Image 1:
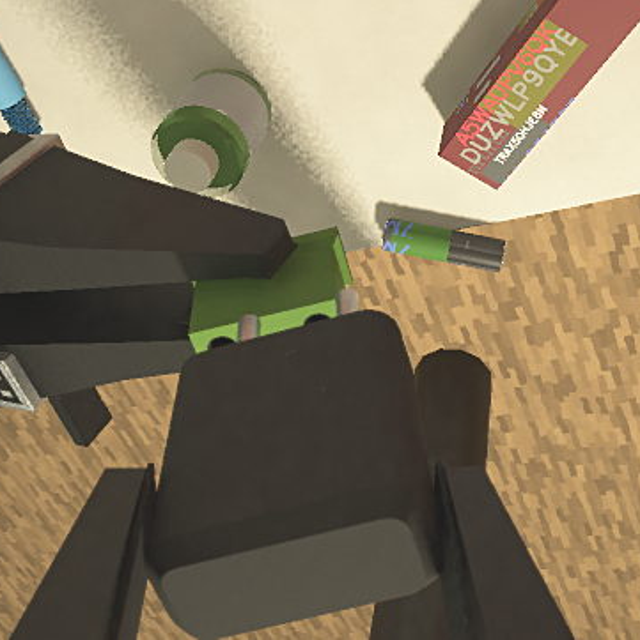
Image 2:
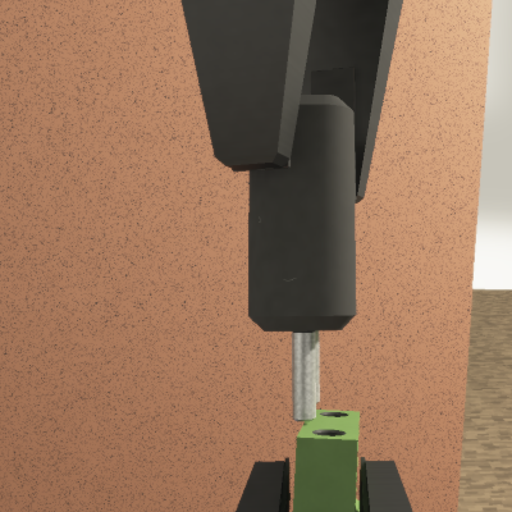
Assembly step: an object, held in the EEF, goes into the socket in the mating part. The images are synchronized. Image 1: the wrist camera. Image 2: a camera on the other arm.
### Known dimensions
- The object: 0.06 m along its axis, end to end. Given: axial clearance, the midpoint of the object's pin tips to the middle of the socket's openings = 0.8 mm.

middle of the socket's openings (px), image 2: (331, 422)
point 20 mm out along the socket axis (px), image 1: (269, 412)
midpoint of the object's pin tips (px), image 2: (307, 411)
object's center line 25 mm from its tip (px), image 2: (306, 285)
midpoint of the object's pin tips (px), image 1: (298, 309)
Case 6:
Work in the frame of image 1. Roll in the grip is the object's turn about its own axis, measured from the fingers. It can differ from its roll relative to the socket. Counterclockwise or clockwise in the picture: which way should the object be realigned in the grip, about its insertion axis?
clockwise
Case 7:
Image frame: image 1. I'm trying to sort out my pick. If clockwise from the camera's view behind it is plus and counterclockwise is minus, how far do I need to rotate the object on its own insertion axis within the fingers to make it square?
17.9°
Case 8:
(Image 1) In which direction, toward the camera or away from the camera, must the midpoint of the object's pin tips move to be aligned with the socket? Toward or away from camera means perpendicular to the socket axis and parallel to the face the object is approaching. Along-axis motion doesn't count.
away
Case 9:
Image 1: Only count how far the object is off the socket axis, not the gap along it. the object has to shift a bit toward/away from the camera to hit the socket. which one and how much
away, 7 mm
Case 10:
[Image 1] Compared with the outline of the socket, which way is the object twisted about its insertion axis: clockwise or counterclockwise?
It's twisted counterclockwise.
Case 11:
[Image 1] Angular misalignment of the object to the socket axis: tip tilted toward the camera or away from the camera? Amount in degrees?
away, 2.8 degrees
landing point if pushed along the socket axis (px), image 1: (297, 307)
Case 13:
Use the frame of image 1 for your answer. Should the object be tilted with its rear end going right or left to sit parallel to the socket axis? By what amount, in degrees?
right, 1.3 degrees
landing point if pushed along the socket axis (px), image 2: (306, 415)
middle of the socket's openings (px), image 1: (270, 337)
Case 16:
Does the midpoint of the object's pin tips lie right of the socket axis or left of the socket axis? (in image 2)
left
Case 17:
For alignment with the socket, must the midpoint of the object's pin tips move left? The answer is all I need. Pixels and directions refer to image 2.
no
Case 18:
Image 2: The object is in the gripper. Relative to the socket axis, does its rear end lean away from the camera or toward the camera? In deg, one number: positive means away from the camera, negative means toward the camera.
-0.3
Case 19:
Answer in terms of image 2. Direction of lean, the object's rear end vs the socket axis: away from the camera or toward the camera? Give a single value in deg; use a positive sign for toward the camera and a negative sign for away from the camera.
0.3
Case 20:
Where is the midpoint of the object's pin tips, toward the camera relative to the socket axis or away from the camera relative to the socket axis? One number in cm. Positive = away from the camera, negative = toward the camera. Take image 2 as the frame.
0.7
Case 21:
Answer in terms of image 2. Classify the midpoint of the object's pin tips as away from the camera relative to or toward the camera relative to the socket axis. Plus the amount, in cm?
away, 0.7 cm
